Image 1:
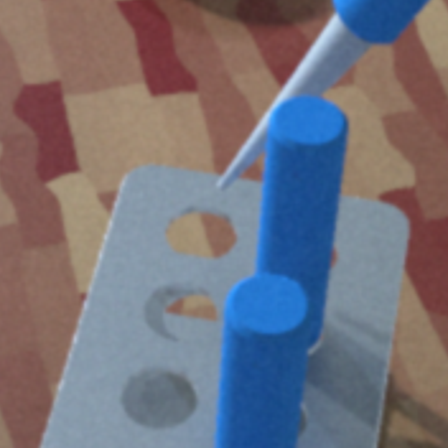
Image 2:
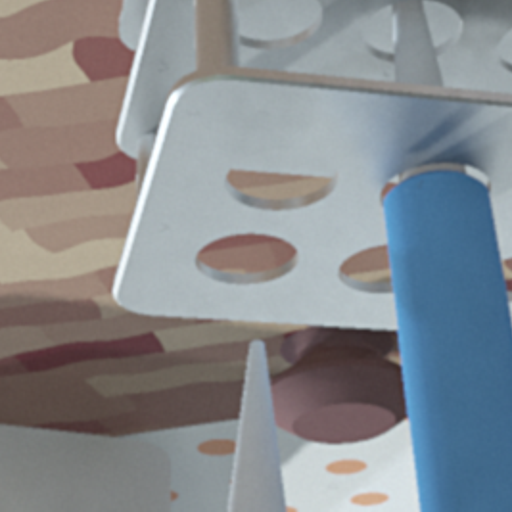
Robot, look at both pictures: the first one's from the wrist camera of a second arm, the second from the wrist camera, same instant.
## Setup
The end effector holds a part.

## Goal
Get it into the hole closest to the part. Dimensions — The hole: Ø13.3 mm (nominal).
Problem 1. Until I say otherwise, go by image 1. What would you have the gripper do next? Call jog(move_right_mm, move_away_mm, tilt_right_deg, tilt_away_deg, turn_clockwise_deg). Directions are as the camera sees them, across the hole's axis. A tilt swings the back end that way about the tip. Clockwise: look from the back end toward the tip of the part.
jog(-3.2, 0.4, -29, -5, 0)
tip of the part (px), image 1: (221, 187)
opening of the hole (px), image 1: (201, 233)
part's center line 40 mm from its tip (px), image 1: (345, 39)
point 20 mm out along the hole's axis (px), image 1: (205, 159)
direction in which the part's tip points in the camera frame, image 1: [-0.53, 0.64, 0.55]
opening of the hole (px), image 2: (247, 259)
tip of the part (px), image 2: (257, 345)
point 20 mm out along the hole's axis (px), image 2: (254, 408)
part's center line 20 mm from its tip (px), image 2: (257, 458)
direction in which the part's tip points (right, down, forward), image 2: [0.00, -0.39, 0.92]
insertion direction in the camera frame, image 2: [-0.04, -0.79, 0.61]
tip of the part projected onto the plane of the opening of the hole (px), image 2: (252, 247)
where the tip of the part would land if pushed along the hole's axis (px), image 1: (218, 236)
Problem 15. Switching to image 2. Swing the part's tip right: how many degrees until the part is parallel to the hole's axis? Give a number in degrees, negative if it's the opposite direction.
-2
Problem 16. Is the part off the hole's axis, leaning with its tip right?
yes
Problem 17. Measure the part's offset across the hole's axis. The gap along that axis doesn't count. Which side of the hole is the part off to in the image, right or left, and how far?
Right, 1 mm
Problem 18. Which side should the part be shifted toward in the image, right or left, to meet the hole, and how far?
Left, 1 mm
